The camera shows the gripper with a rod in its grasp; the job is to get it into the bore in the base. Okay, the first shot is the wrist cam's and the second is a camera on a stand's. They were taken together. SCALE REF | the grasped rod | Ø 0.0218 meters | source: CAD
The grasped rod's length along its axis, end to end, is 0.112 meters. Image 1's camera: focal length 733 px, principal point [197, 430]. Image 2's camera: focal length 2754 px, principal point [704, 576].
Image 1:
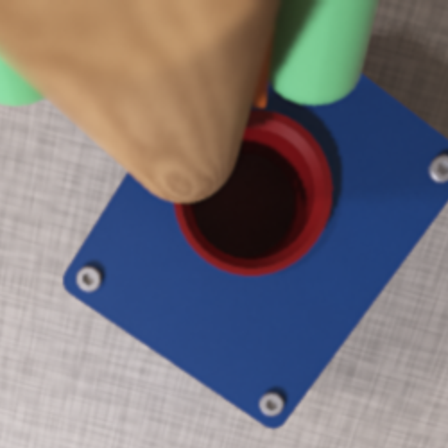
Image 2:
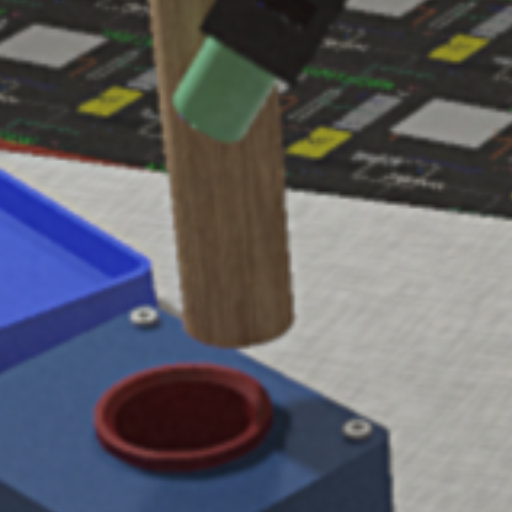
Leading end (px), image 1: [182, 145]
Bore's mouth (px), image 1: [252, 194]
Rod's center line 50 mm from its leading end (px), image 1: [167, 93]
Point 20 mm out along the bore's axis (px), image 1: [258, 187]
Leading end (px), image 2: [239, 320]
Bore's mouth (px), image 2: [183, 409]
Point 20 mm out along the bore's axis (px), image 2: [173, 321]
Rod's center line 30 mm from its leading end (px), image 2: [227, 184]
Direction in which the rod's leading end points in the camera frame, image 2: [-0.02, 0.81, 0.59]
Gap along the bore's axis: 12.3 mm
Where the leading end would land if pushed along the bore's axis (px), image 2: [244, 373]
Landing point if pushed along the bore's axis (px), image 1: [185, 152]
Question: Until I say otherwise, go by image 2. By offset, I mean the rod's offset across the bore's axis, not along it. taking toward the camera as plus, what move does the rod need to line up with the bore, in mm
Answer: +11.4 mm
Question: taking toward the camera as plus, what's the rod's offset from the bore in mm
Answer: -11.4 mm
